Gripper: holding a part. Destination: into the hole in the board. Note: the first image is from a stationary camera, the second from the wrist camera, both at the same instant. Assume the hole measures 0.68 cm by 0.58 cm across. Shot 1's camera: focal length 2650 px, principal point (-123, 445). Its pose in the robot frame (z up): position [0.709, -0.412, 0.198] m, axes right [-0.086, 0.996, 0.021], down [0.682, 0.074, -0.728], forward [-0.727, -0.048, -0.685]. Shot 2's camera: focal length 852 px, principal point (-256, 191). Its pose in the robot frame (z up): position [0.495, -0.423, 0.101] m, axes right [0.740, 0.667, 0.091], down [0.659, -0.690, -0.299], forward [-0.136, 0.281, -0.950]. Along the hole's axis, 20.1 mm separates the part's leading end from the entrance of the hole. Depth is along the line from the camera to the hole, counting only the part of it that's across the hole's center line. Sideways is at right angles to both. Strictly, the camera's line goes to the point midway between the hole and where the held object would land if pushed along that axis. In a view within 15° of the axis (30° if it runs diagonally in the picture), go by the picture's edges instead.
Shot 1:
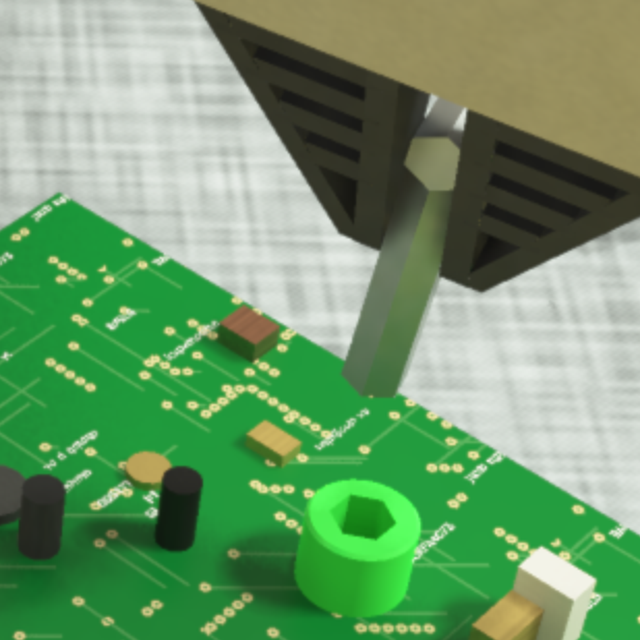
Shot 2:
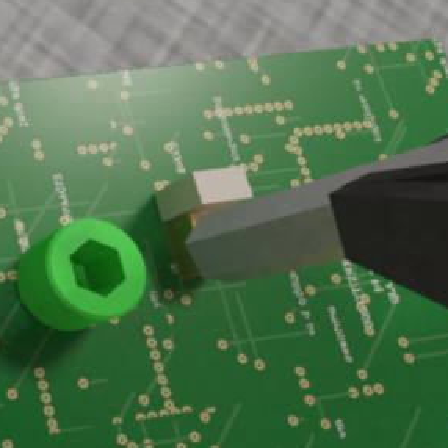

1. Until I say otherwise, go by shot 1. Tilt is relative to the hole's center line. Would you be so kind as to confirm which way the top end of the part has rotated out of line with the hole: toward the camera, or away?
Toward

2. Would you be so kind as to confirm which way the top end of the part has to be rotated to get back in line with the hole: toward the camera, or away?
Away

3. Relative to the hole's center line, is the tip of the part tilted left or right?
left

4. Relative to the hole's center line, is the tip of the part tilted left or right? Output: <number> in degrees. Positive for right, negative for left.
-5
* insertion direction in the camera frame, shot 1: [-0.02, 0.73, 0.69]
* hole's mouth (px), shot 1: (363, 517)
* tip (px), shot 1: (372, 377)
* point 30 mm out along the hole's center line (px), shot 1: (410, 285)
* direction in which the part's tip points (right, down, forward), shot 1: [-0.07, 0.63, 0.77]
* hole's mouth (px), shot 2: (97, 267)
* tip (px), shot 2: (213, 250)

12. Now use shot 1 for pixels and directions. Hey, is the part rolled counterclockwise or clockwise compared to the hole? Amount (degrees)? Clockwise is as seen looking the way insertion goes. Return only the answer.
counterclockwise, 16 degrees

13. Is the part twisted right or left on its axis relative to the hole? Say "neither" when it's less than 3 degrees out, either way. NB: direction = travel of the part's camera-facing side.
right
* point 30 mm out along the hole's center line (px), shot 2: (286, 184)
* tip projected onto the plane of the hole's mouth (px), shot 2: (100, 292)
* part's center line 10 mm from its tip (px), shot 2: (310, 225)

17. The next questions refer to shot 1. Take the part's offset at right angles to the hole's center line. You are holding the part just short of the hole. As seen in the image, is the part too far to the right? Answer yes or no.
No
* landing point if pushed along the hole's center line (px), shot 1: (342, 528)

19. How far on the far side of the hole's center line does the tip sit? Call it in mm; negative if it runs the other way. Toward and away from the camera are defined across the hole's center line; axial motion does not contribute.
-2.2

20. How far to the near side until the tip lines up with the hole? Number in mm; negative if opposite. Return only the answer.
-2.2
